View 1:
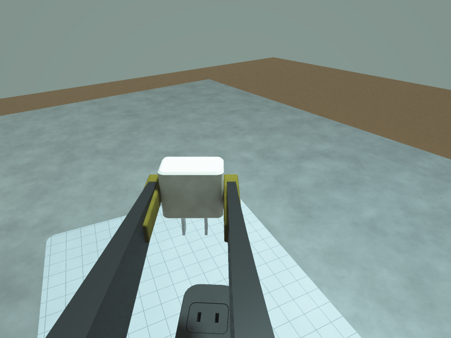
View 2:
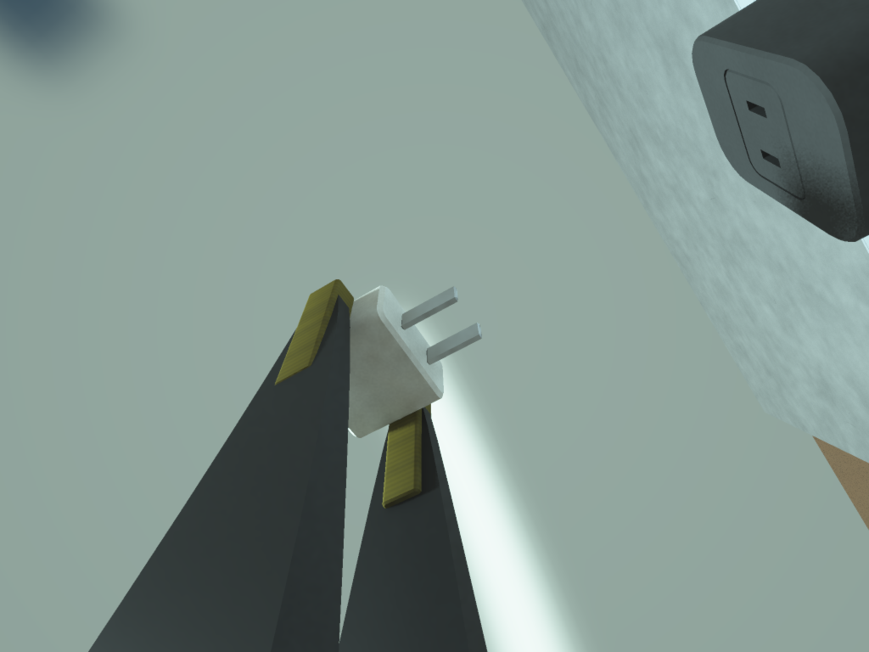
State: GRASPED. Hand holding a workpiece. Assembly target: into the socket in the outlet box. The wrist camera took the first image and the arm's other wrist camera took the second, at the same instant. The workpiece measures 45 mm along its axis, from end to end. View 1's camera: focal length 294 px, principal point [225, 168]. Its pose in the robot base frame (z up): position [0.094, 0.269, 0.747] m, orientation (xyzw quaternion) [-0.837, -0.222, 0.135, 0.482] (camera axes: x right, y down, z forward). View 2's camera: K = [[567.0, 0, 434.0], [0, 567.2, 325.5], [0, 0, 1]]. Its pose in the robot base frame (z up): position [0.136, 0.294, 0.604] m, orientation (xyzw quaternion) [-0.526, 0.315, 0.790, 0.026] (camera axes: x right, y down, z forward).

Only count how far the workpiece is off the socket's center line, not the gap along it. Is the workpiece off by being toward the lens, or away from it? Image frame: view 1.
Away from the lens, 2.4 mm.
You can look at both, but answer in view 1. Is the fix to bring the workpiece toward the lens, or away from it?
Toward the lens, 2.4 mm.
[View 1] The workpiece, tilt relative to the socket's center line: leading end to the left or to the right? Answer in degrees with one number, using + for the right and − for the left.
-1
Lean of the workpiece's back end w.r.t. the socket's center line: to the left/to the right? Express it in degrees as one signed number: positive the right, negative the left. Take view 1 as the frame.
+1
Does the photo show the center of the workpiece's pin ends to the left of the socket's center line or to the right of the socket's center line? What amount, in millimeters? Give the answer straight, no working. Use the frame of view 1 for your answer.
left, 3.8 mm
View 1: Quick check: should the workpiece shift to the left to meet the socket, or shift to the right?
It should shift to the right.
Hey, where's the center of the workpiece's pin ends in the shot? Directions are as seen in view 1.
[195, 232]
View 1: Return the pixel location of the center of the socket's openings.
[207, 317]
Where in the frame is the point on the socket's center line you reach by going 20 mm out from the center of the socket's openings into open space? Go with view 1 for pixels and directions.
[206, 299]
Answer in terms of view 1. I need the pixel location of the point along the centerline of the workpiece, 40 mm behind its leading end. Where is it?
[192, 172]
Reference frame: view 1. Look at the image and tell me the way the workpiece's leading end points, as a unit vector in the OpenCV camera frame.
[-0.01, 0.87, 0.50]
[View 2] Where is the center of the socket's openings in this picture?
[763, 134]
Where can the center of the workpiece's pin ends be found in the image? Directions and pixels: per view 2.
[468, 311]
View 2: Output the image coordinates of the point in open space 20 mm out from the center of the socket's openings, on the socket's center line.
[677, 182]
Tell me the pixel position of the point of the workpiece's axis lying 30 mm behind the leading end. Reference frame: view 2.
[373, 362]
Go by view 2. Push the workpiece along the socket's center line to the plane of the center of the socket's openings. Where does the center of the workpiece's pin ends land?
[764, 148]
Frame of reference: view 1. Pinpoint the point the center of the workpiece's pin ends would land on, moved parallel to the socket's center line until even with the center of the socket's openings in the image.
[202, 314]
